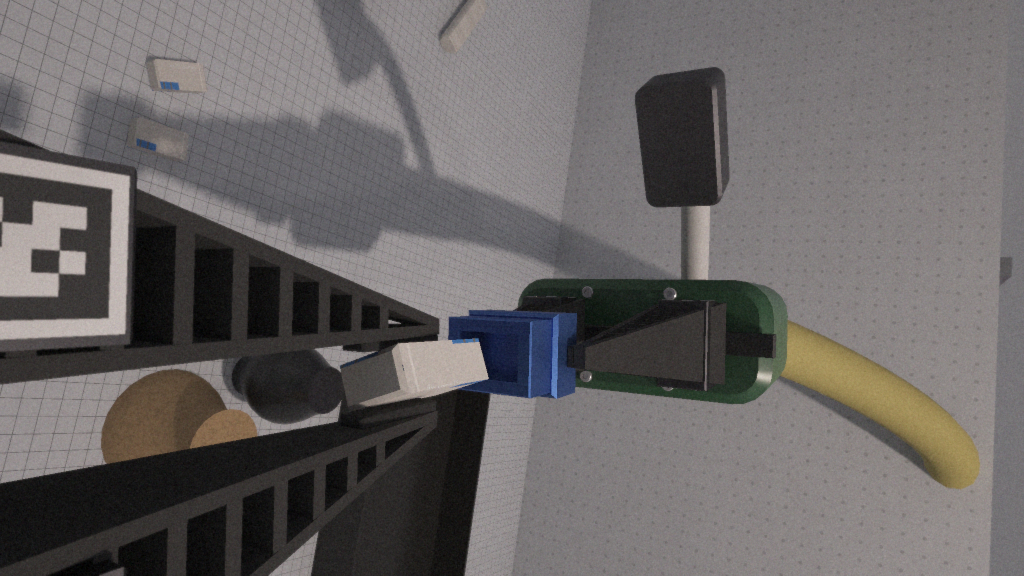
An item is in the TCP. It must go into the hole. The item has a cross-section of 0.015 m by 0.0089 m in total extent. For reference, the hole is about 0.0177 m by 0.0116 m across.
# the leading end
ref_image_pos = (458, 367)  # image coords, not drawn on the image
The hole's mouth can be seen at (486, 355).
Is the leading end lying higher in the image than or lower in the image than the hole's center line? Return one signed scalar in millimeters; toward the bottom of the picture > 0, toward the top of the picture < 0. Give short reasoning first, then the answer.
Leading end at (458, 367), hole at (486, 355)
Gap along the axis ≈ 16.3 mm
Pushed straight in, it lands at (497, 360)
Its miss has a component of 6.4 px toward the bottom of the picture
Scale that way ≈ 4.1 px/mm
Offset = 6.4 / 4.1 = 1.6 mm
Final answer: 1.6
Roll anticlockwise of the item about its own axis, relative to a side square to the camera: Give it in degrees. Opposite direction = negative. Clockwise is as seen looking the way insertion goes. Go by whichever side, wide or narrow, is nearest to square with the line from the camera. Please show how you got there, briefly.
Across its leading end, its midline runs from (454, 351) to (462, 382)
Square to the camera, that would run from (456, 351) to (460, 383)
So it's rolled about 9° anticlockwise
Final answer: 9
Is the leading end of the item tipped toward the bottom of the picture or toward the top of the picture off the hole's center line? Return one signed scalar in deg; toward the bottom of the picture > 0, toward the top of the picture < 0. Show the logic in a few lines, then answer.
Leading end at (458, 367)
20 mm back along its center line: (397, 375)
If it were straight, that would be at (397, 377)
The difference has a component of 2.0 px toward the top of the picture
At about 5.3 px/mm, that's 2.0 / 5.3 = 0.4 mm
Its rear end leans asin(0.4 / 20) = 1° that way, so its leading end points toward the bottom of the picture
Final answer: 1
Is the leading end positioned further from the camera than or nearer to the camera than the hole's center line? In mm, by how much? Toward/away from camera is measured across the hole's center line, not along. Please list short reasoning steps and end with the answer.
Leading end at (458, 367), hole at (486, 355)
Gap along the axis ≈ 16.3 mm
Pushed straight in, it lands at (497, 360)
Its miss has a component of 9.4 px nearer to the camera
Scale that way ≈ 3.44 px/mm
Offset = 9.4 / 3.44 = 2.7 mm
Final answer: nearer, 2.7 mm
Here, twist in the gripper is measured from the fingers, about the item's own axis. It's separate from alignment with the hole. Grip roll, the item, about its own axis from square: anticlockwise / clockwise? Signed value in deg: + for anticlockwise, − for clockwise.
20
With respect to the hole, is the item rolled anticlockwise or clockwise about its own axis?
anticlockwise
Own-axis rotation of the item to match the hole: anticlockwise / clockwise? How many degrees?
clockwise, 20 degrees
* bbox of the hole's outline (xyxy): [457, 330, 518, 382]
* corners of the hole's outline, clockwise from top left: (458, 330), (518, 334), (517, 382), (457, 376)
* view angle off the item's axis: 36 degrees
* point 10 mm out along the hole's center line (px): (463, 359)
